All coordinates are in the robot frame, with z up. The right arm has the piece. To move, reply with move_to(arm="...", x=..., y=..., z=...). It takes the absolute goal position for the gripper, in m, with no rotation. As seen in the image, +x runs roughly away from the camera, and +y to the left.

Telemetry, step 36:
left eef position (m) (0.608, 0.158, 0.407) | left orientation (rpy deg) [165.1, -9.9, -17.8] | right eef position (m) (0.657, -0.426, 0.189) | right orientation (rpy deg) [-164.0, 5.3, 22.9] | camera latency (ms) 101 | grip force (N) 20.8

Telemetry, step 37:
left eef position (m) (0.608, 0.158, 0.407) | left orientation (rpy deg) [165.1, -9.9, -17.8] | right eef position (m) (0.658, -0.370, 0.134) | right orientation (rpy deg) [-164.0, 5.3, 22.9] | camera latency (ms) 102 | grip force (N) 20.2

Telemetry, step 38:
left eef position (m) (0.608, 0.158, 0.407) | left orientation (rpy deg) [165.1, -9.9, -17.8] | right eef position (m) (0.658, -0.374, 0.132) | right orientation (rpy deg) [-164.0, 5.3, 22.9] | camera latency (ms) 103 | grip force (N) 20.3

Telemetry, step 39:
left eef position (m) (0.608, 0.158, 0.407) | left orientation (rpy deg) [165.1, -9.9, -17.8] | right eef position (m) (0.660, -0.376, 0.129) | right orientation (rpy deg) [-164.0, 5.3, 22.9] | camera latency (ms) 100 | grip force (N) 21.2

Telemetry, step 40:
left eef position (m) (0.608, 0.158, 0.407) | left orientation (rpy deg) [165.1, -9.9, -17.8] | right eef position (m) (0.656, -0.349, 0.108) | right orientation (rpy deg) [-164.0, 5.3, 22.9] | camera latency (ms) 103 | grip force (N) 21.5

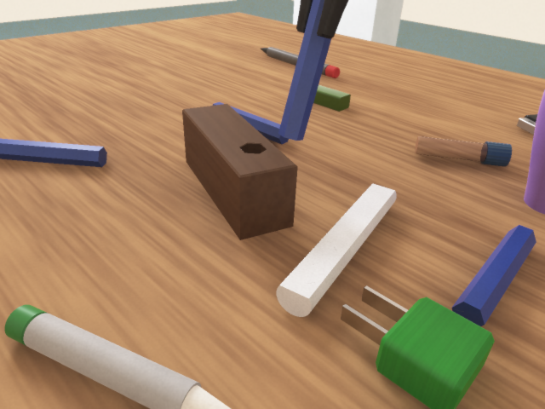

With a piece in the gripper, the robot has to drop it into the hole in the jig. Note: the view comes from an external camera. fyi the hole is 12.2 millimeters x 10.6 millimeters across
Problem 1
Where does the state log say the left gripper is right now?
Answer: (0.608, 0.158, 0.407)
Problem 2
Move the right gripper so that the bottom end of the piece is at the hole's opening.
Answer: move_to(arm="right", x=0.654, y=-0.332, z=0.103)
